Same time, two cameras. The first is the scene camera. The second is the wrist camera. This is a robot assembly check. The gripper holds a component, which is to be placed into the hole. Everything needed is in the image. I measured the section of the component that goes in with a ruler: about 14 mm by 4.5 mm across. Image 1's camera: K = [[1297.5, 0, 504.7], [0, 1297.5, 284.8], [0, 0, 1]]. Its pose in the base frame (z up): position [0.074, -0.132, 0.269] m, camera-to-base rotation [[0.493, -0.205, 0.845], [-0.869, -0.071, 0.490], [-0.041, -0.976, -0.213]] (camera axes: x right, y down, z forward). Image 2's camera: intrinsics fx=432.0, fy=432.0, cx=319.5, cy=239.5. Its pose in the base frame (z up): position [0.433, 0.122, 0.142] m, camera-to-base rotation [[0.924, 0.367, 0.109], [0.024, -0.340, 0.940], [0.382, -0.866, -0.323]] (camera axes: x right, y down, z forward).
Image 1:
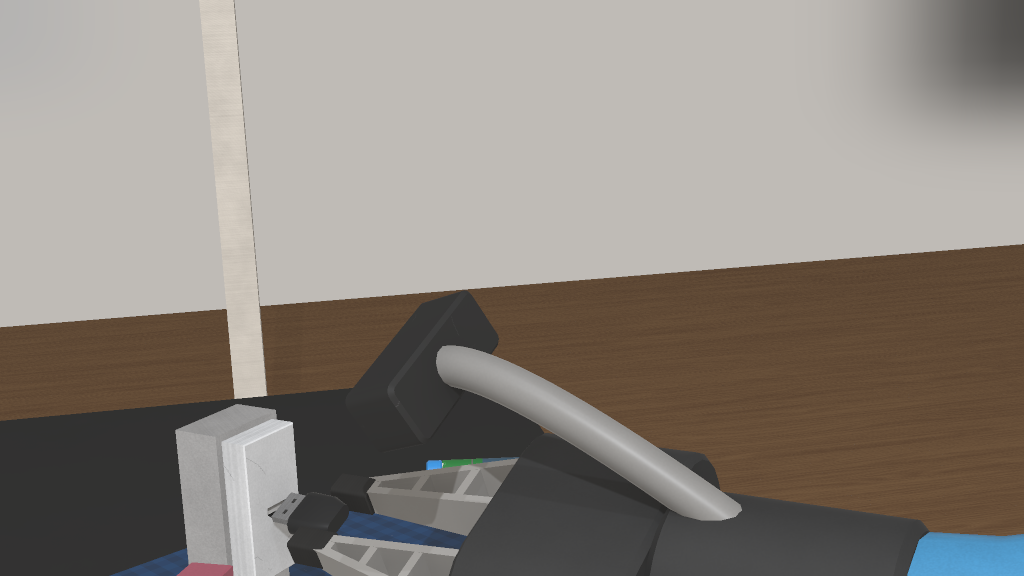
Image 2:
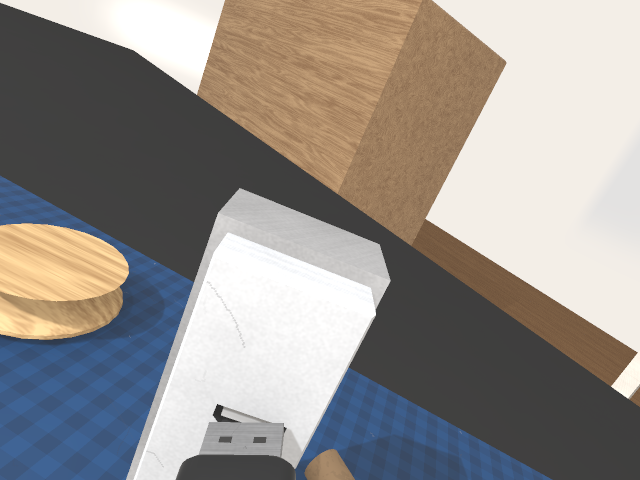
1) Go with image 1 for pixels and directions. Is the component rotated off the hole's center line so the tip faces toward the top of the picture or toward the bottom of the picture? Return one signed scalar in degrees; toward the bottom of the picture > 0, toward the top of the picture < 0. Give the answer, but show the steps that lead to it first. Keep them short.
Tip at (282, 508)
20 mm back along its center line: (324, 517)
If it were straight, that would be at (323, 516)
The difference has a component of 1.0 px toward the bottom of the picture
At about 2.66 px/mm, that's 1.0 / 2.66 = 0.4 mm
Its tail end leans asin(0.4 / 20) = 1° that way, so its tip points toward the top of the picture
So: -1
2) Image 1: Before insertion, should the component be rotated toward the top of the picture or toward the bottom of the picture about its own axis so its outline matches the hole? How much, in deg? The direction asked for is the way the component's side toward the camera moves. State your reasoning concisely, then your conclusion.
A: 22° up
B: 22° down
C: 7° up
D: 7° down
Across its tip, its midline runs from (272, 520) to (292, 496)
Matched to the hole, that would run from (271, 514) to (293, 502)
So it's rolled about 22° toward the bottom of the picture
So: A
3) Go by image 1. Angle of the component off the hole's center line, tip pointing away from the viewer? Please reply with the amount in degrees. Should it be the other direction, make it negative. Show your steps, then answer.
If it were straight, the component would be seen about 52° from end-on
It's seen about 55° from end-on
Its tail end leans 55 - 52 = 3° away from the viewer, so its tip points toward the viewer
So: -3
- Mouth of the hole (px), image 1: (279, 508)
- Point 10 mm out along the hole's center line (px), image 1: (299, 512)
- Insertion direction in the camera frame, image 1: [-0.87, -0.07, 0.49]
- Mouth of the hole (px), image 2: (248, 425)
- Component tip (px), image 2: (247, 430)
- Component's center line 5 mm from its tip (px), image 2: (242, 452)
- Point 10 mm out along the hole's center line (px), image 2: (237, 468)
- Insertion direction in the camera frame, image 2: [0.02, -0.34, 0.94]
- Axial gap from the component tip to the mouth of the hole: 1.4 mm
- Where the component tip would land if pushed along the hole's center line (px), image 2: (248, 425)
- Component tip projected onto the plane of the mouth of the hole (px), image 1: (279, 507)
